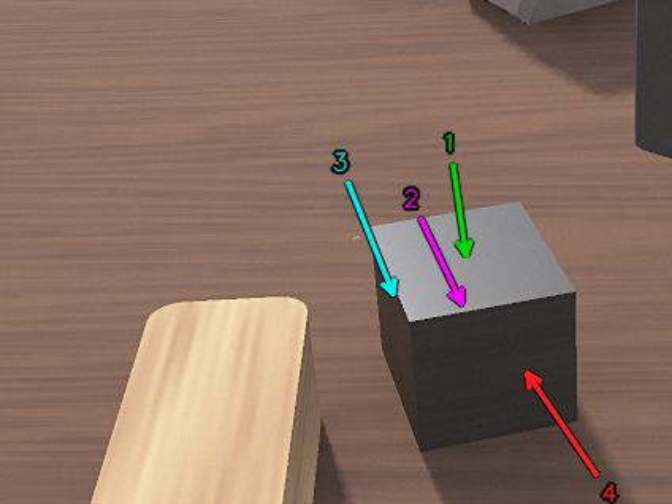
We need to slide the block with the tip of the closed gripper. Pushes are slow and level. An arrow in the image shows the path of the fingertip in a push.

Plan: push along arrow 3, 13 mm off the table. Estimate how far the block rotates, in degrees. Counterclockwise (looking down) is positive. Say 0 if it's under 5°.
25
